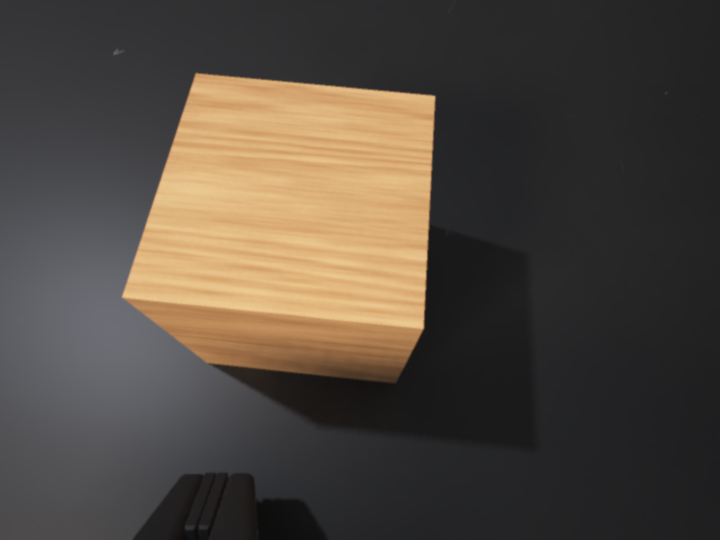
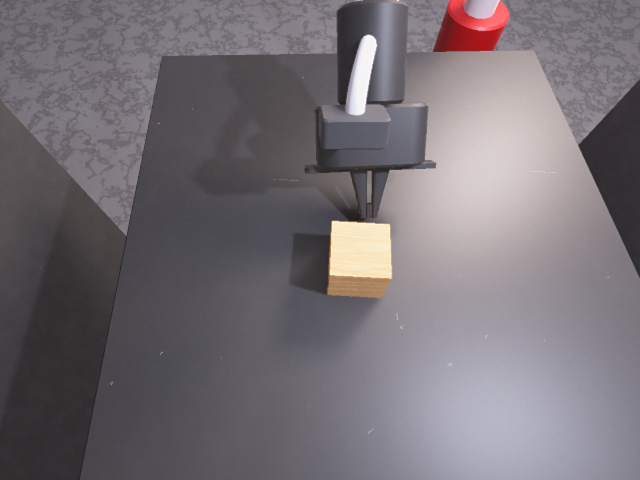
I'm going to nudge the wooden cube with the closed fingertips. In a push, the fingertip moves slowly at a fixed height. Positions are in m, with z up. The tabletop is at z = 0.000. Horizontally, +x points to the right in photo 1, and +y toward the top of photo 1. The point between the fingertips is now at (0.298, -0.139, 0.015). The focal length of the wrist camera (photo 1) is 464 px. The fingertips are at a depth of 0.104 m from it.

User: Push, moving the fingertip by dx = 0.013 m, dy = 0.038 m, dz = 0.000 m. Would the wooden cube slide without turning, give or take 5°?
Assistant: Yes.
